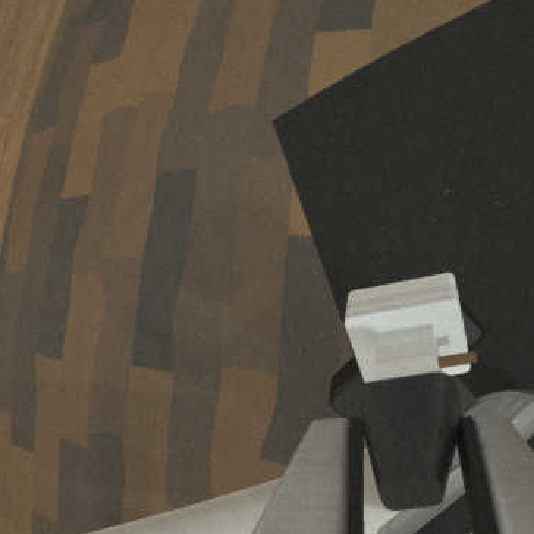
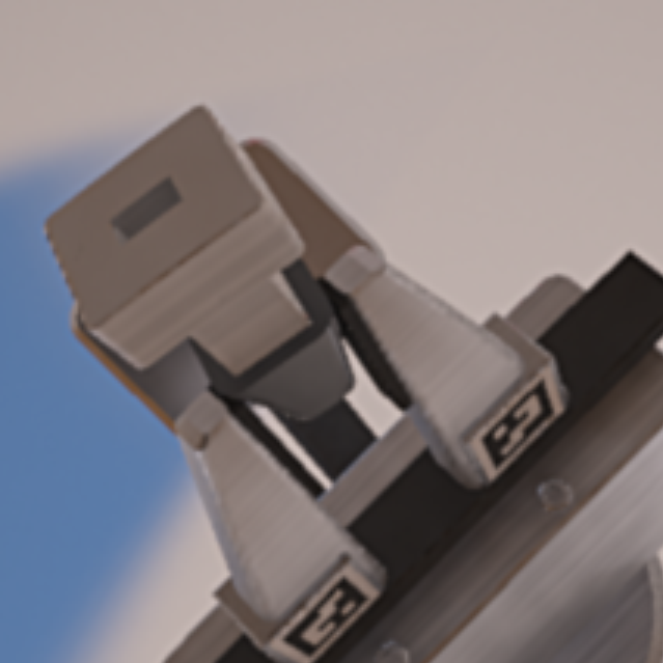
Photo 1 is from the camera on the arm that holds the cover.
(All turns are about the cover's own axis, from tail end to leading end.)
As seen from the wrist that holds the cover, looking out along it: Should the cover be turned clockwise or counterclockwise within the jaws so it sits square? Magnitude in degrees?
clockwise, 15 deg
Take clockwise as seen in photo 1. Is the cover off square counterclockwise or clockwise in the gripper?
counterclockwise
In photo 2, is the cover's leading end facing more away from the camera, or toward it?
toward
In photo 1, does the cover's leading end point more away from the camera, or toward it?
away
